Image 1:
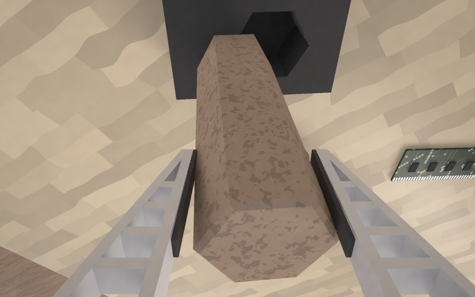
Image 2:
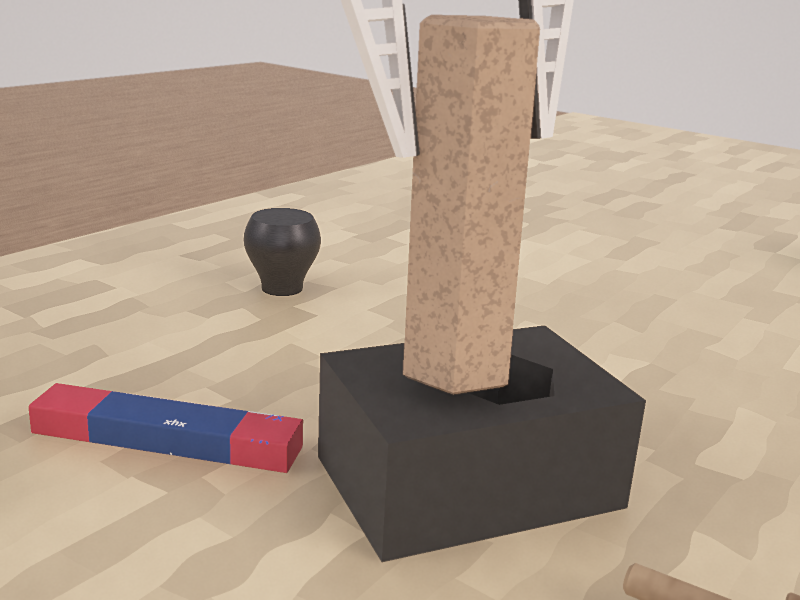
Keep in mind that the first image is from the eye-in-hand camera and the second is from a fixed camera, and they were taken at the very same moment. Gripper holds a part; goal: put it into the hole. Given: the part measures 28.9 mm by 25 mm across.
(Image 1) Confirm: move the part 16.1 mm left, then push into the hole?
Not yet. That move goes the wrong way. Move the part 16.1 mm right. Then slide it straight in.
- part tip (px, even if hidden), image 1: (234, 65)
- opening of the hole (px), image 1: (271, 46)
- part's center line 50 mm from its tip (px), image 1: (248, 142)
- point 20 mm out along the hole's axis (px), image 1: (280, 69)
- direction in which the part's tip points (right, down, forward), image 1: [-0.09, -0.62, 0.78]
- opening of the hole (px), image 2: (500, 376)
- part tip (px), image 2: (456, 371)
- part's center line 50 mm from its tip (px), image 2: (470, 170)
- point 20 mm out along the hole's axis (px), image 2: (508, 305)
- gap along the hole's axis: 6.0 mm
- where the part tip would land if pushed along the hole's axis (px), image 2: (455, 392)
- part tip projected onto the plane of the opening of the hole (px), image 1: (232, 59)
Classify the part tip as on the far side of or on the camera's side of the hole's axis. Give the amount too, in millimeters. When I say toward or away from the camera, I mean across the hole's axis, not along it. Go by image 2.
camera's side, 11.6 mm
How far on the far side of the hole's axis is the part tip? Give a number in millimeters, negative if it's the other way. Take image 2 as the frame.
-11.6
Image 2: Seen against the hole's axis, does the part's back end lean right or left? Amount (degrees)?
left, 1°
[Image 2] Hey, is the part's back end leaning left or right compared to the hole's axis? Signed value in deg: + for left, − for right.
1
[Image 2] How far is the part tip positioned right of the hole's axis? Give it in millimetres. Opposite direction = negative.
-11.1
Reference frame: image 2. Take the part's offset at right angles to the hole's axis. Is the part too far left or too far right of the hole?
left
